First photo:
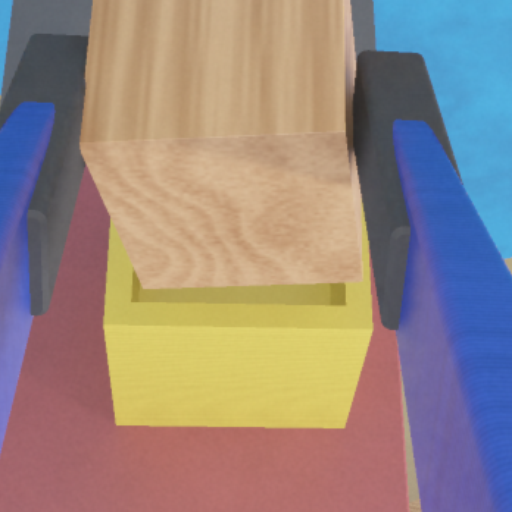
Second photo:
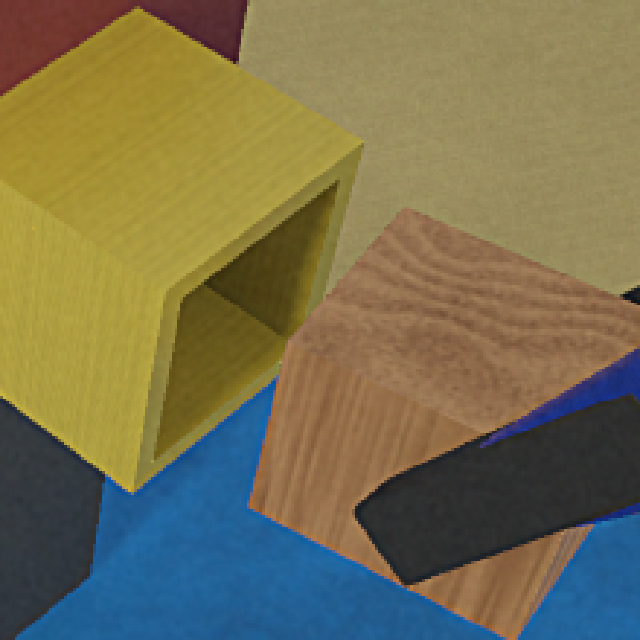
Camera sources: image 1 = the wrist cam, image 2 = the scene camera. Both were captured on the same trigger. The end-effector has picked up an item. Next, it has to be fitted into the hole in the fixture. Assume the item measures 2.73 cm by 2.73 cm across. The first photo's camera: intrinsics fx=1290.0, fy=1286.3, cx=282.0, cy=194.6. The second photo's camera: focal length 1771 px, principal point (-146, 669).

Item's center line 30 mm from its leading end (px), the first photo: (221, 53)
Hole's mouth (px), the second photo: (244, 324)
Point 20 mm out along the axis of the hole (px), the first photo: (245, 131)
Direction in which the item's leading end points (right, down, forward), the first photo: [0.10, 0.49, 0.86]
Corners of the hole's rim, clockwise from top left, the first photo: (140, 123), (338, 129), (346, 305), (131, 301)
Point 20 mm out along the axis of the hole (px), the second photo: (374, 411)
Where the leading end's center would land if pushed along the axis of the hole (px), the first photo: (250, 238)
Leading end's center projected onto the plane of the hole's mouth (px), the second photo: (241, 305)
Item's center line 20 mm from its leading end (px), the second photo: (480, 433)
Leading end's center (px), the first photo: (254, 190)
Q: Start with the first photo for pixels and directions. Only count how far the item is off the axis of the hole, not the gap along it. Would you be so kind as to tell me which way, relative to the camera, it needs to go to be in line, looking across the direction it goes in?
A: Away from the camera
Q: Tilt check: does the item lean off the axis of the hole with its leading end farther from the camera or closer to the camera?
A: Farther
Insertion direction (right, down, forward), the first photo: [-0.06, 0.52, 0.85]
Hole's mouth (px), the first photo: (239, 211)
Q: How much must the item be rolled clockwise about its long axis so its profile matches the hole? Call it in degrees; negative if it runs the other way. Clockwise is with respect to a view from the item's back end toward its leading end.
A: -1.5
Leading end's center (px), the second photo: (324, 360)
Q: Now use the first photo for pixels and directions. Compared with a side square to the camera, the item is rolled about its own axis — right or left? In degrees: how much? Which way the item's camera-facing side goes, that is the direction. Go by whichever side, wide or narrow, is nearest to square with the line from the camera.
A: Left, 13.3°
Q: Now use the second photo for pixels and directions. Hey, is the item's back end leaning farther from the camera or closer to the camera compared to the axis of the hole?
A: Farther
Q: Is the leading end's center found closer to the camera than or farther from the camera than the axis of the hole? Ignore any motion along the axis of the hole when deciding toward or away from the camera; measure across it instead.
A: Closer
